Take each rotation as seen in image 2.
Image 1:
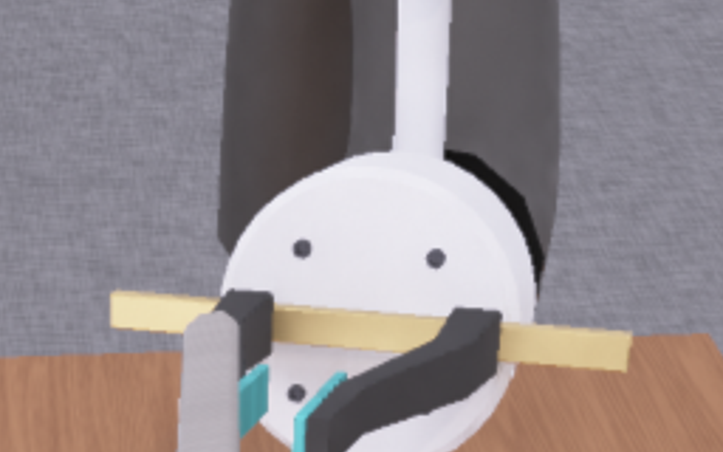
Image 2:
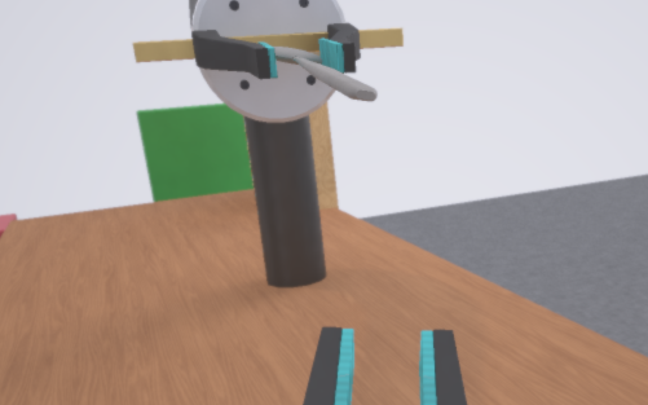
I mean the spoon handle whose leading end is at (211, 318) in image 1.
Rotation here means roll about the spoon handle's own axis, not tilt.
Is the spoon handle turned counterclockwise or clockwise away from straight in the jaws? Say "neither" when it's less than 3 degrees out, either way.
clockwise

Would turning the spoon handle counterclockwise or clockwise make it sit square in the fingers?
counterclockwise
